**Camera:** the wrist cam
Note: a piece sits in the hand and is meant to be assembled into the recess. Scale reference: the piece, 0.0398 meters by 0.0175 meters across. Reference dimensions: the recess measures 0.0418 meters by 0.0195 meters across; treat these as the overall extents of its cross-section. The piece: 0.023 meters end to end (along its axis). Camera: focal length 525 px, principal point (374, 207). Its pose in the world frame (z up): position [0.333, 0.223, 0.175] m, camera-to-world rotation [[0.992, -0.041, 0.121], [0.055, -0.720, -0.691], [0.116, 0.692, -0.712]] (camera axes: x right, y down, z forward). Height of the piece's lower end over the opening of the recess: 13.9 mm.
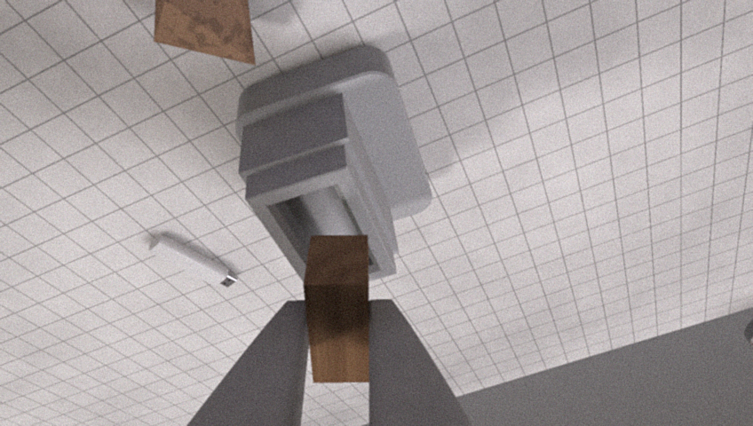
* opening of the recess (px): (328, 240)
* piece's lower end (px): (342, 284)
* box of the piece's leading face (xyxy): [310, 234, 369, 328]
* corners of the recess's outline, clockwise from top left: (274, 208), (333, 189), (374, 268), (323, 283)
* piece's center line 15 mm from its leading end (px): (339, 317)
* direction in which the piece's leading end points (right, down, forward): [-0.01, -0.54, 0.84]
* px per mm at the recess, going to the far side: 2.0
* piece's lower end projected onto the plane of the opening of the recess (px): (339, 252)

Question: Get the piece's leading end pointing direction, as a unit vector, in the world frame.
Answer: [0.11, -0.19, -0.97]

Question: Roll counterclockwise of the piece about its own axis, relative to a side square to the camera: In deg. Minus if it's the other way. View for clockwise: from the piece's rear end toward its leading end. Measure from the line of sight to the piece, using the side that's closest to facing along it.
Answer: 4.9

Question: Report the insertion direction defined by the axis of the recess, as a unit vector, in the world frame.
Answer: [0.00, 0.00, -1.00]

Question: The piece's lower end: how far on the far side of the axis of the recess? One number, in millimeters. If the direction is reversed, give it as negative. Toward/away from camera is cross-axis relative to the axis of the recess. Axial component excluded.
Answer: 6.6

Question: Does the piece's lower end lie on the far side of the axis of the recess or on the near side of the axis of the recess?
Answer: far side

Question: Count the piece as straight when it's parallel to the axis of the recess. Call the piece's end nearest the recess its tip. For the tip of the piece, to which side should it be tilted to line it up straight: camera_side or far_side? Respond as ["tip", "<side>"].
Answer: ["tip", "camera_side"]

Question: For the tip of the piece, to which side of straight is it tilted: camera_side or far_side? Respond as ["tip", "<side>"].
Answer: ["tip", "far_side"]

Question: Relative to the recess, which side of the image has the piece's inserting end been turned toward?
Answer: Right

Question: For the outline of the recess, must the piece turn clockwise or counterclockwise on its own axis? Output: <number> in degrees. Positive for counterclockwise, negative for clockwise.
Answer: 17.9

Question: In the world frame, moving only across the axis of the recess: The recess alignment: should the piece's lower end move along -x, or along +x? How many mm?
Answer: 3.7 mm -x
